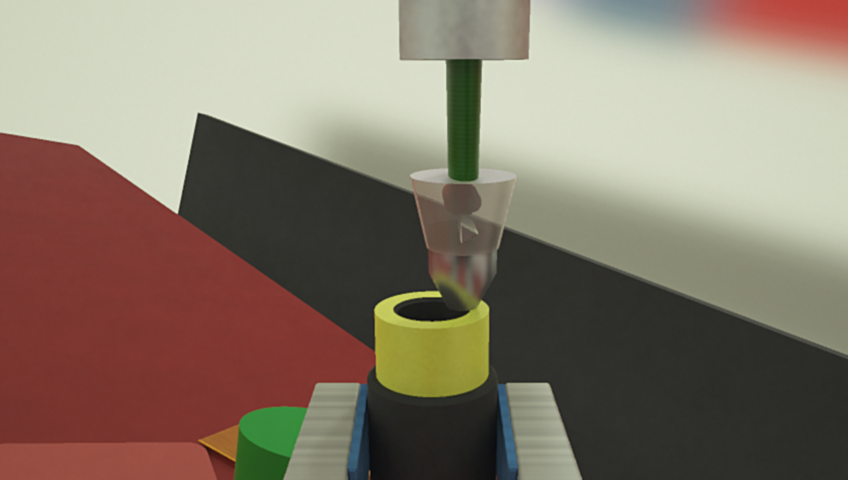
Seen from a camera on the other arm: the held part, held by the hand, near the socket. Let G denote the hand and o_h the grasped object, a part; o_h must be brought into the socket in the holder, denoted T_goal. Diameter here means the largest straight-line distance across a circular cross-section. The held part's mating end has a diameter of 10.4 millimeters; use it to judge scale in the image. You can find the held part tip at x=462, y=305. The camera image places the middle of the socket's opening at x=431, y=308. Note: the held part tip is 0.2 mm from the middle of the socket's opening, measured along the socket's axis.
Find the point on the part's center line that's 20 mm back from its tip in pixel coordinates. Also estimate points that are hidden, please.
x=463, y=178
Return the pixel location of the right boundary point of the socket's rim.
x=466, y=308
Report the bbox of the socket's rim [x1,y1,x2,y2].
[397, 297, 466, 320]
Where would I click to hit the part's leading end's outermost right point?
x=477, y=305
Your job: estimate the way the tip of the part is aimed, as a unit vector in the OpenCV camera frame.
[0.00, 0.97, 0.25]
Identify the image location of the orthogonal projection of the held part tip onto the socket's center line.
x=431, y=307
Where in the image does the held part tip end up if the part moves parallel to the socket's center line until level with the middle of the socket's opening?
x=462, y=306
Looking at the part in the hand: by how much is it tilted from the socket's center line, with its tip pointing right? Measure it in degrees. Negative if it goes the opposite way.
-0.2
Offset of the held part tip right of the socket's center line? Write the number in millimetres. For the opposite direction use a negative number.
4.7
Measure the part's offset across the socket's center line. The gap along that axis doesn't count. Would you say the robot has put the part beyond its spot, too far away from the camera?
Yes
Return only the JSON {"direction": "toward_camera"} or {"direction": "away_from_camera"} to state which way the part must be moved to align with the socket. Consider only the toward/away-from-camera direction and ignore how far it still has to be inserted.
{"direction": "toward_camera"}
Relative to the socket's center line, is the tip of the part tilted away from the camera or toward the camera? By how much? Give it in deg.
1.0 degrees away
